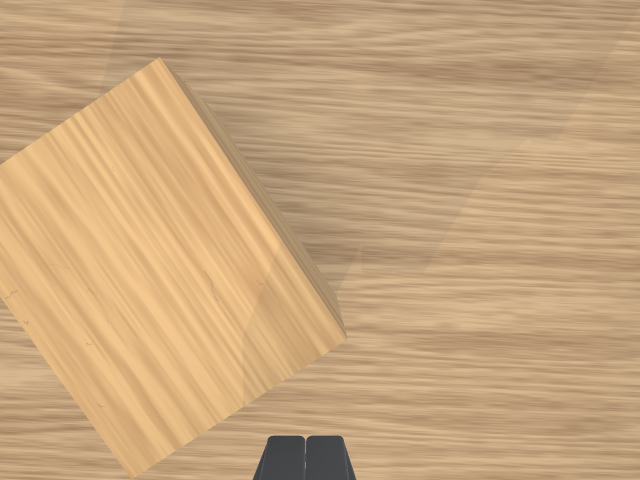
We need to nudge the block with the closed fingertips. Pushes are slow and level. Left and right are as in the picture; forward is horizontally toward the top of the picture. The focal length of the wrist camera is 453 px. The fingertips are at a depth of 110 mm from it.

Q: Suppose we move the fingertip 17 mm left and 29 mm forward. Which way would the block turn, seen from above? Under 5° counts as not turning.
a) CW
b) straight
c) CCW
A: b
